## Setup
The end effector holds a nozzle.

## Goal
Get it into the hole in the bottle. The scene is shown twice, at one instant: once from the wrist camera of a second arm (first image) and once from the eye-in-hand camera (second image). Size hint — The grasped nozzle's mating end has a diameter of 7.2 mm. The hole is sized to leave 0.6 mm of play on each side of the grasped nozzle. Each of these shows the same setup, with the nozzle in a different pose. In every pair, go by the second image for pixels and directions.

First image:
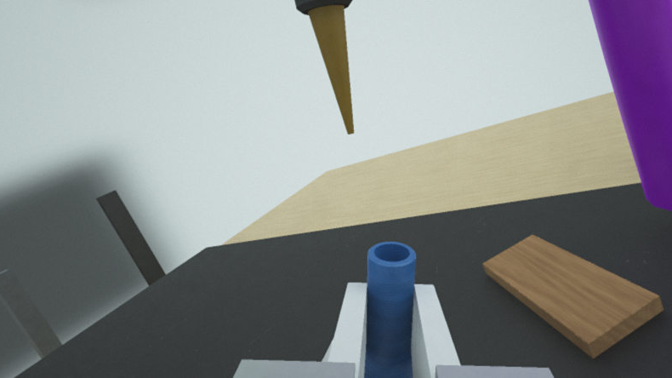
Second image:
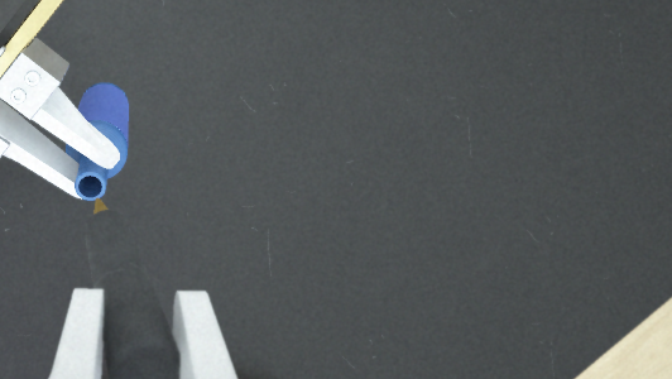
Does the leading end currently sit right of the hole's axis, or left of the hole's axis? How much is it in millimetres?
3.1 mm right
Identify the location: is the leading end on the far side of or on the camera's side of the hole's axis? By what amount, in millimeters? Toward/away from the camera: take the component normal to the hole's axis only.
9.3 mm to the camera's side
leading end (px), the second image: [97, 199]

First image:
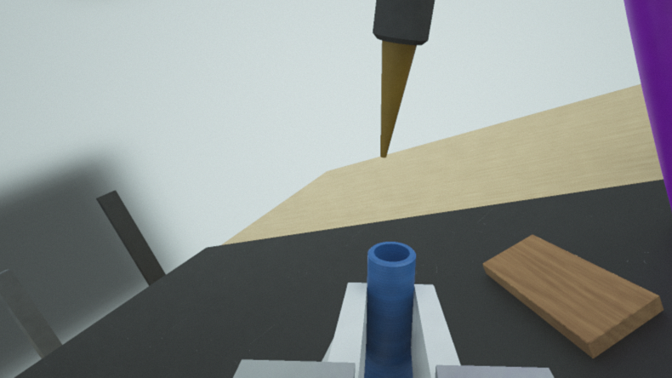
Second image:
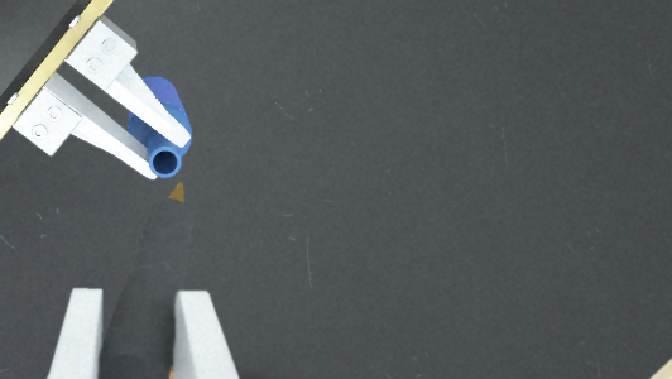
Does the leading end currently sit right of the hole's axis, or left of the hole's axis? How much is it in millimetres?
3.3 mm right
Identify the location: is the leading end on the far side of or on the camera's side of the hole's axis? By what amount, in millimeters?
0.1 mm to the camera's side
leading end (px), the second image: [180, 184]

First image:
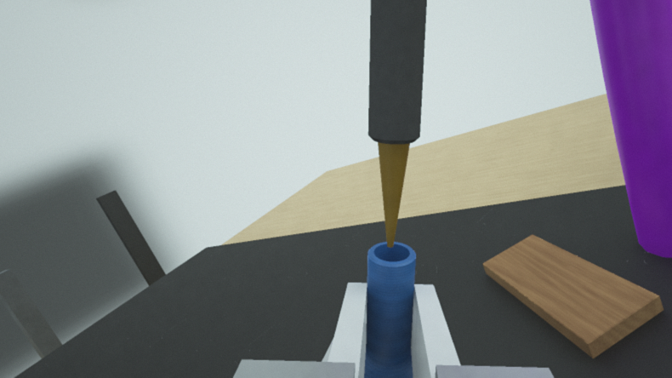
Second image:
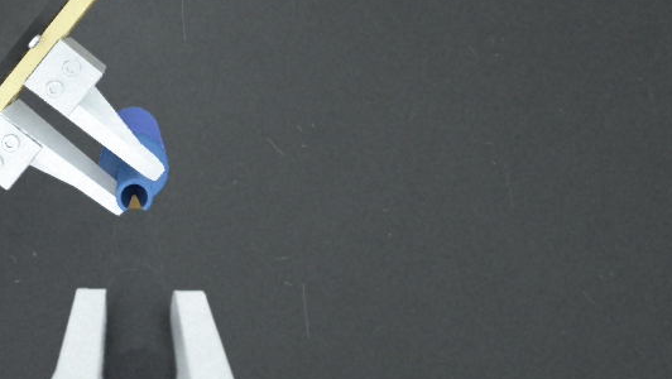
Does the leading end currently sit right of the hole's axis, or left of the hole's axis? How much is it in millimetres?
0.1 mm right
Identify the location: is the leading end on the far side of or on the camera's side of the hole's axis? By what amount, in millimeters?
0.5 mm to the camera's side
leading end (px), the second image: [134, 197]

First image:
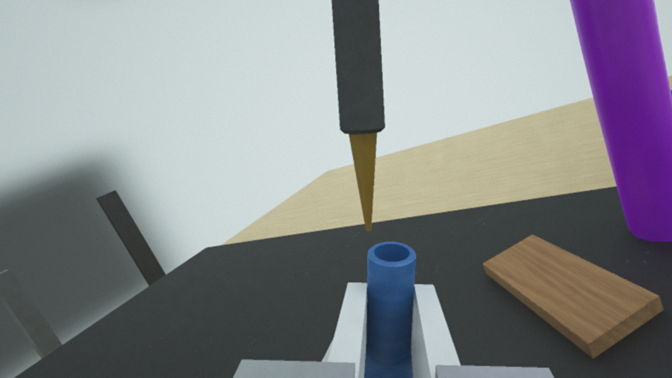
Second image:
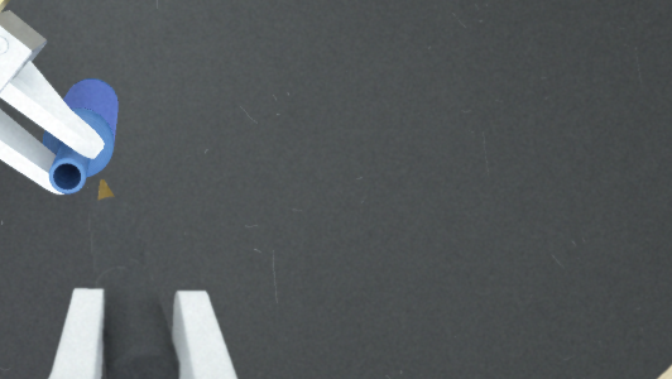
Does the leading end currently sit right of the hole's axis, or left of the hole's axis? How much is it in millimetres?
10.6 mm right
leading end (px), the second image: [102, 181]

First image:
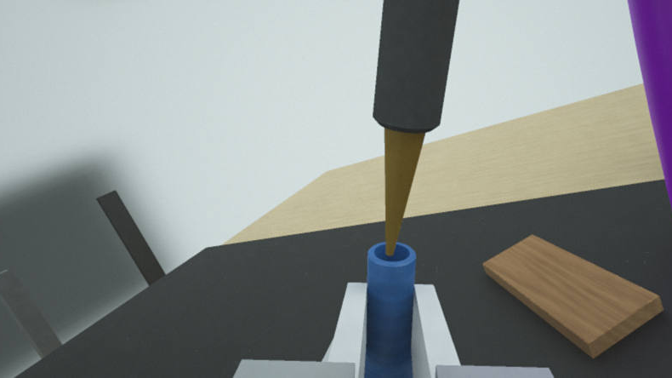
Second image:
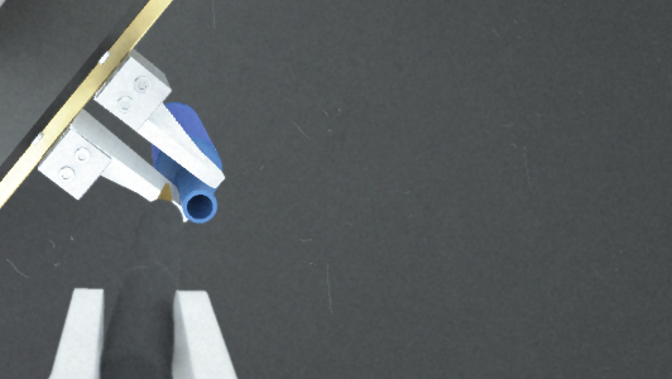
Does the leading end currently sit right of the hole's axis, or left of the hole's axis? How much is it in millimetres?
8.1 mm left
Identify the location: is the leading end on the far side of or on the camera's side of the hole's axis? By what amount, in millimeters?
12.9 mm to the camera's side
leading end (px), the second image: [167, 185]

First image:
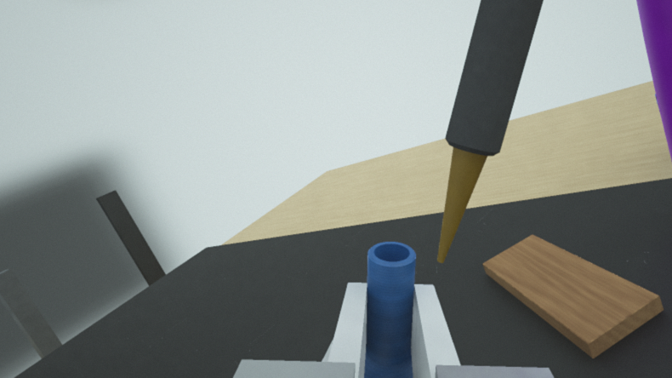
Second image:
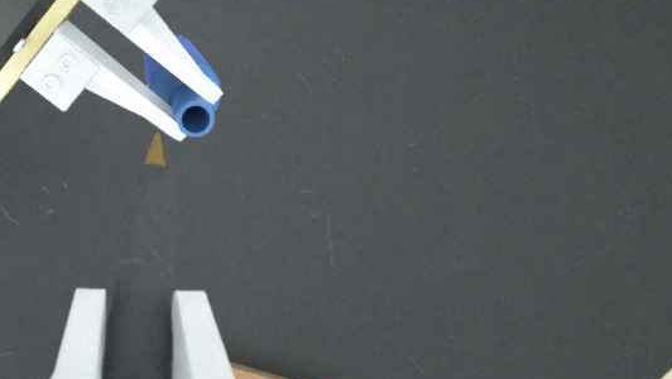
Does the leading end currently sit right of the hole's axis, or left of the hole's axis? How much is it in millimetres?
12.0 mm left
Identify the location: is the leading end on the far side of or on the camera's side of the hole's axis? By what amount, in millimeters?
0.8 mm to the far side
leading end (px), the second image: [157, 134]
